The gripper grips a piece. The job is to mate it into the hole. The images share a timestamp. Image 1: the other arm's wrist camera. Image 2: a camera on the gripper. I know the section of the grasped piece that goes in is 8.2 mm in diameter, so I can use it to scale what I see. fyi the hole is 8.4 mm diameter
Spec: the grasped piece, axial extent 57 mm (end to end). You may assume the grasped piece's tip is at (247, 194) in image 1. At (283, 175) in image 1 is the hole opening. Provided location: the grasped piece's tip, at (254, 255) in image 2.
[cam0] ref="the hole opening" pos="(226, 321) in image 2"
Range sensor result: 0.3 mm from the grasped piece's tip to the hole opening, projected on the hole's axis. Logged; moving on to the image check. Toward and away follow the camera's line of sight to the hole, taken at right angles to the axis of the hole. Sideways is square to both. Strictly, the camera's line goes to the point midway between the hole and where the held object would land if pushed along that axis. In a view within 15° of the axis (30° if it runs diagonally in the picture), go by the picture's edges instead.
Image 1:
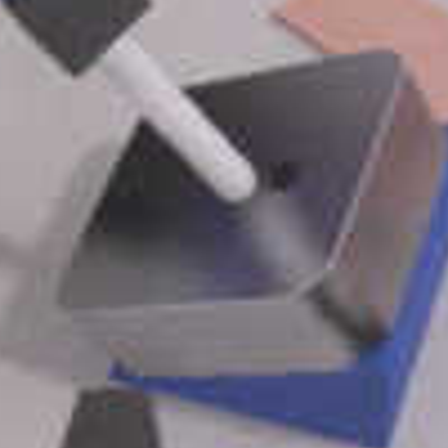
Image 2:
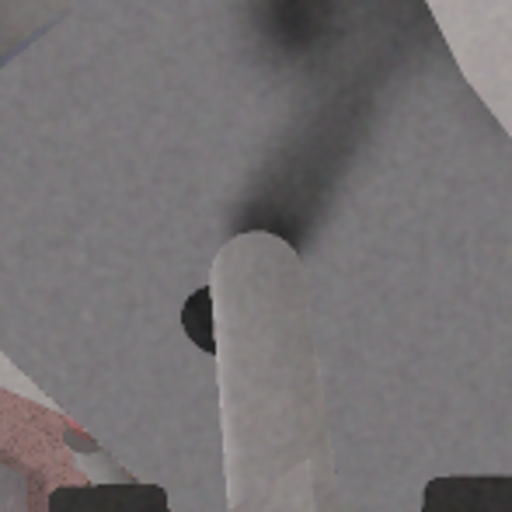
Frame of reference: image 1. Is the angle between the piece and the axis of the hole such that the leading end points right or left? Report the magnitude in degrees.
right, 5°
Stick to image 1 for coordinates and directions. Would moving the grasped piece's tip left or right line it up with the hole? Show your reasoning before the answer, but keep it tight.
Leading end at (247, 194), hole at (283, 175)
Gap along the axis ≈ 0.3 mm
Pushed straight in, it lands at (248, 195)
Its miss has a component of 39.3 px left
Scale that way ≈ 4.93 px/mm
Offset = 39.3 / 4.93 = 8.0 mm
Answer: right
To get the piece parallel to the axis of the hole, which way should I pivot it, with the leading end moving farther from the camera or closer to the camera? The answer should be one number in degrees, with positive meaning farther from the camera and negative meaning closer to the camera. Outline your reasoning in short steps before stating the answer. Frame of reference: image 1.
Leading end at (247, 194)
30 mm back along its center line: (145, 85)
If it were straight, that would be at (162, 87)
The difference has a component of 15.9 px farther from the camera
At about 2.61 px/mm, that's 15.9 / 2.61 = 6.1 mm
Its back end leans asin(6.1 / 30) = 12° that way, so its leading end points closer to the camera
Answer: +12
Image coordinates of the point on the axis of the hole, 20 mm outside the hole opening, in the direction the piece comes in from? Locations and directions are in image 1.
(230, 104)
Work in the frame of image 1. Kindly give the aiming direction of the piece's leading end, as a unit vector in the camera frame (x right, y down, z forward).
[0.60, 0.57, 0.56]
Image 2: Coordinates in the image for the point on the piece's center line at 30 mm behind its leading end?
(278, 456)
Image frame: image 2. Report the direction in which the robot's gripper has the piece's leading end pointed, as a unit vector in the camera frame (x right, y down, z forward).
[0.03, -0.65, 0.76]
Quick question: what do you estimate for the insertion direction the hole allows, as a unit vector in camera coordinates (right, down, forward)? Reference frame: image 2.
[0.23, -0.69, 0.68]
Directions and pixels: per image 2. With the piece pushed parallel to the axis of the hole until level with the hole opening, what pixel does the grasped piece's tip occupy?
(254, 253)
